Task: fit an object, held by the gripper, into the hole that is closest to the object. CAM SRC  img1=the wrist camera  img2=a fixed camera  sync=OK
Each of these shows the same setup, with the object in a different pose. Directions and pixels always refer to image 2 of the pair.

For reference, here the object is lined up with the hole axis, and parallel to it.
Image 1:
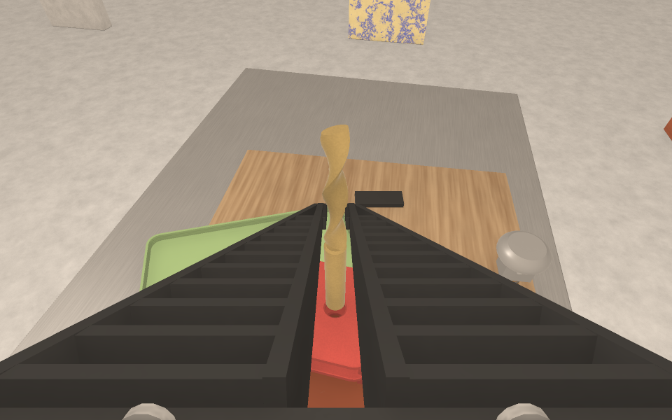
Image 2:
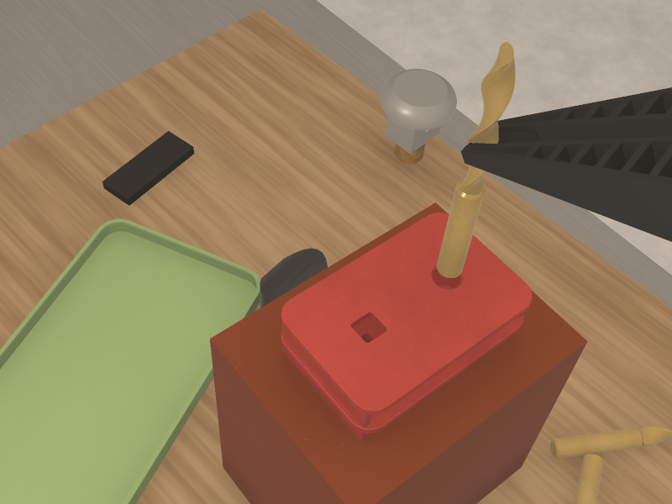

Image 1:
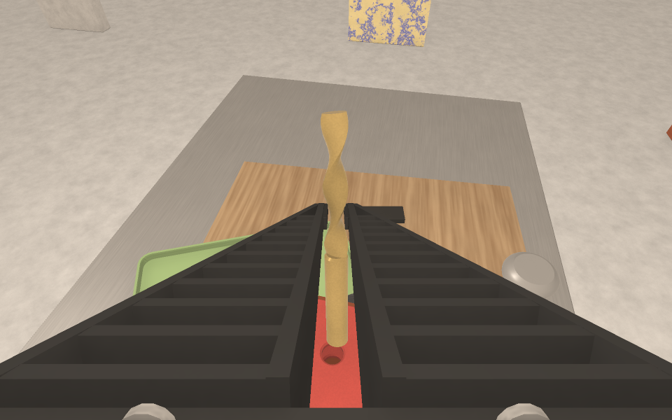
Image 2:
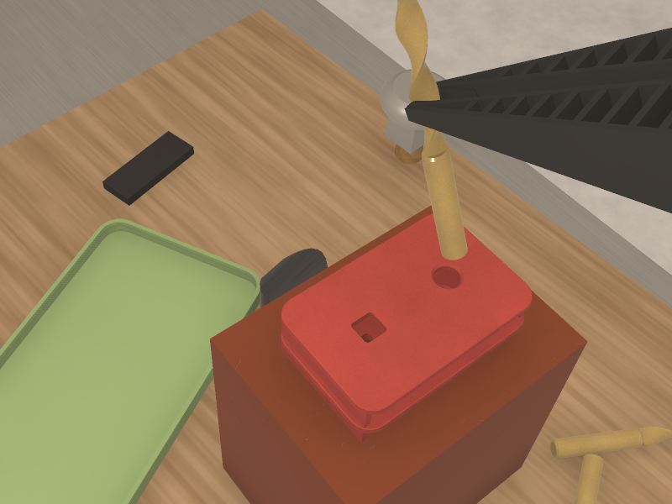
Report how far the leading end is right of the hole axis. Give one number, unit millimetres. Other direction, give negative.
0.5
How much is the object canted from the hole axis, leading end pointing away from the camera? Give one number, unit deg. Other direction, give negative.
-7
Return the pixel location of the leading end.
[454, 253]
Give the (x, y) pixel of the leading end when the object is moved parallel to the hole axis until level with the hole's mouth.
[449, 271]
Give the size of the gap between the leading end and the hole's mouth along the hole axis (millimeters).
12.5 mm

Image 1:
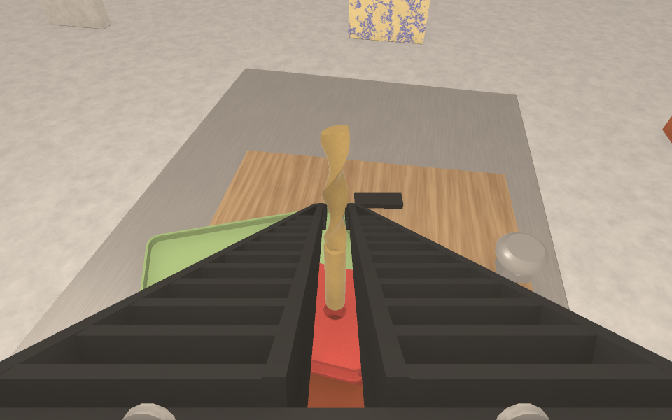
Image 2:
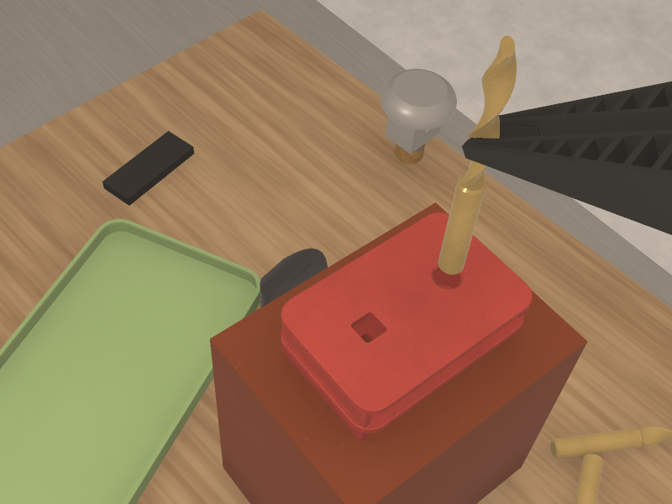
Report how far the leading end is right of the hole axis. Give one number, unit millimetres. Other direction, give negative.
0.2
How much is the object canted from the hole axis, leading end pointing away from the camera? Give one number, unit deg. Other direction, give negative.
0
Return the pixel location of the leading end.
[450, 265]
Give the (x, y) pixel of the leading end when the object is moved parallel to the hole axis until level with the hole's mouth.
[447, 276]
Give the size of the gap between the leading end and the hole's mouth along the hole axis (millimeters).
7.2 mm

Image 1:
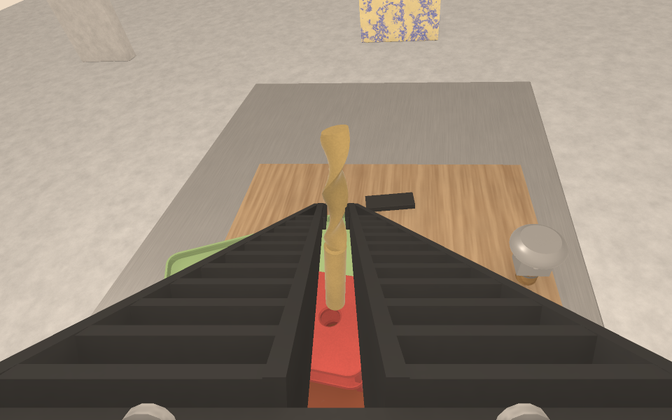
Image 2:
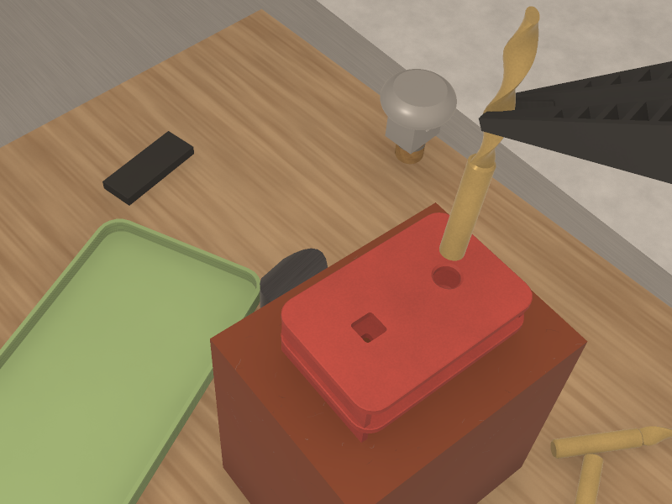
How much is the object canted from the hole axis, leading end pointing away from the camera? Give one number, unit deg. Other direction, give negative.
-6
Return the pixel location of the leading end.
[451, 252]
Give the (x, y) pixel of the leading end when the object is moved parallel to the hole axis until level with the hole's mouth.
[447, 266]
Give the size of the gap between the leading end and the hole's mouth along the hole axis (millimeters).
9.4 mm

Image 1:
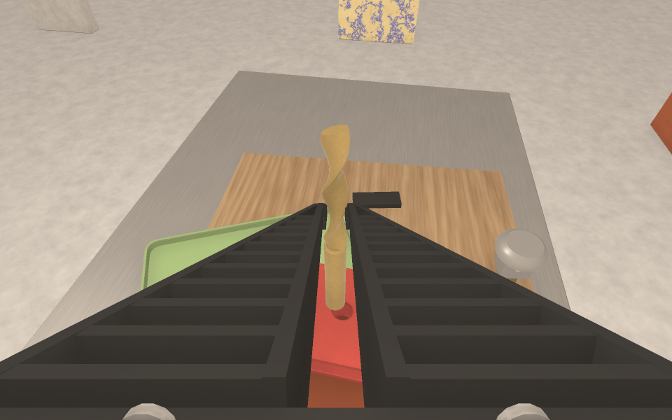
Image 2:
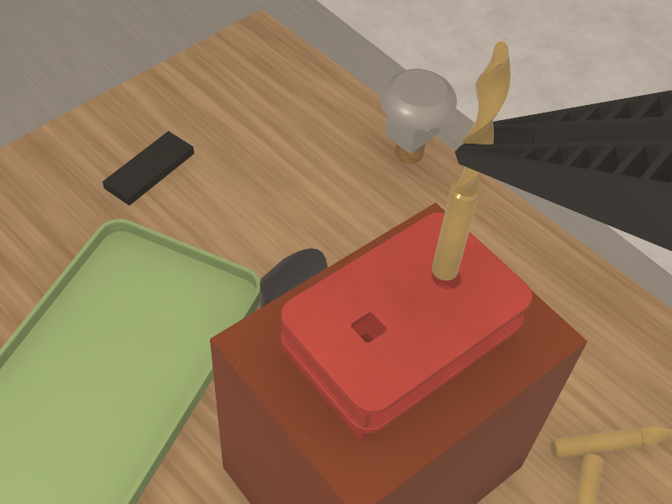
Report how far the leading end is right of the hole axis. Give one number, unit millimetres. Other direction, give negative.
-1.6
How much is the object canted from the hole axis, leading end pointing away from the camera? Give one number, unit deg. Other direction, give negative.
0
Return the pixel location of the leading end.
[444, 271]
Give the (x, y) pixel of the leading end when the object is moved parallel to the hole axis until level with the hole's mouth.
[441, 282]
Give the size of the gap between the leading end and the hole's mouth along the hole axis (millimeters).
7.5 mm

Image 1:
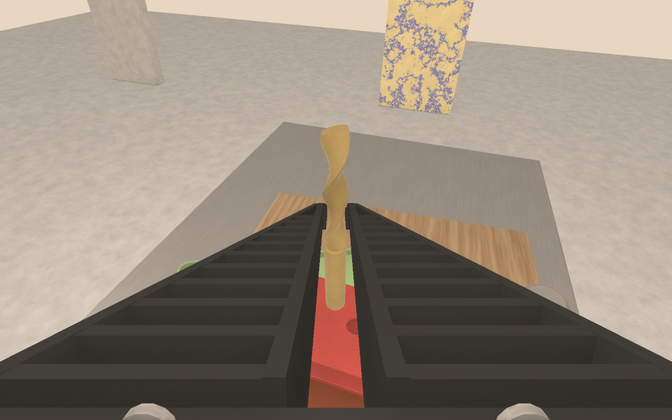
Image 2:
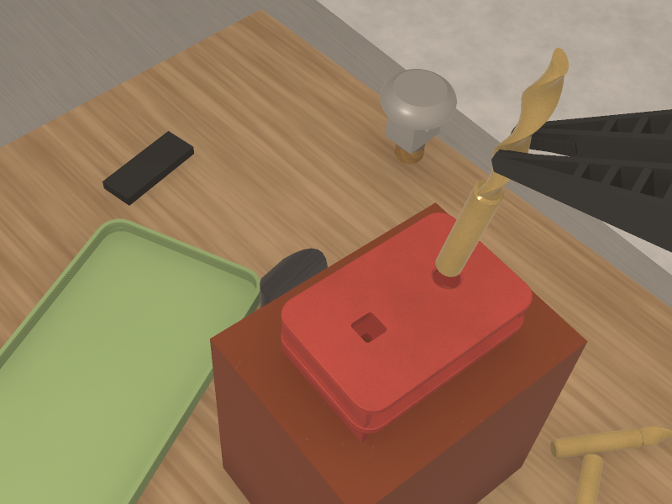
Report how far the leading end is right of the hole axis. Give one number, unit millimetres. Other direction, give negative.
-0.7
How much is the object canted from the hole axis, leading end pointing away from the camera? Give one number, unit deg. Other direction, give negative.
4
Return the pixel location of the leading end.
[448, 266]
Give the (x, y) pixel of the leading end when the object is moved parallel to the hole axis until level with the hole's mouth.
[438, 301]
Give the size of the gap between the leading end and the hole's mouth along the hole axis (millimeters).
23.6 mm
